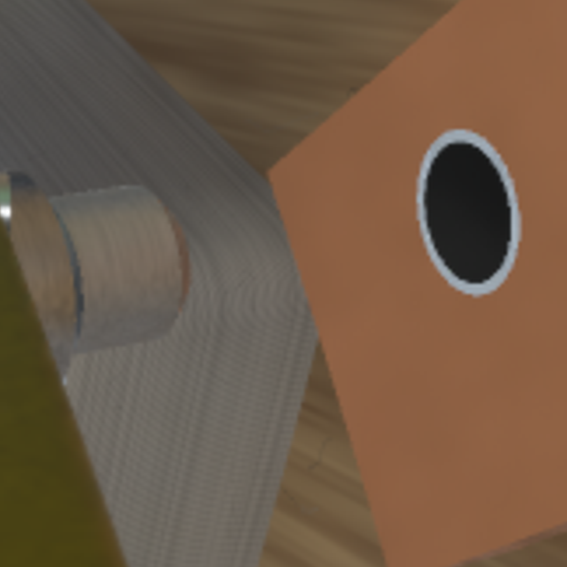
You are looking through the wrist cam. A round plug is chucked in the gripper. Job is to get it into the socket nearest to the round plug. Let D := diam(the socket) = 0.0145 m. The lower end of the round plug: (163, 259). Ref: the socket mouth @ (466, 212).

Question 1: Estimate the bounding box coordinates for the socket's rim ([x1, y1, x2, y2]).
[424, 141, 511, 283]
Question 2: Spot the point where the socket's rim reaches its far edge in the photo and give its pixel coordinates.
(426, 219)
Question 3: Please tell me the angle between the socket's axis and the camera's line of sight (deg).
52°
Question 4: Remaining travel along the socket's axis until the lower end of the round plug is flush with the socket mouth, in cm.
3.59 cm
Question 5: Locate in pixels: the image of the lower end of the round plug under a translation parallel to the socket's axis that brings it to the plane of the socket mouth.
(469, 205)
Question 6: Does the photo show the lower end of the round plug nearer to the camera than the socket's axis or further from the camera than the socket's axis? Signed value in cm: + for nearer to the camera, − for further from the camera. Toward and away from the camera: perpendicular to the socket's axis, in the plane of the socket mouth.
+0.07
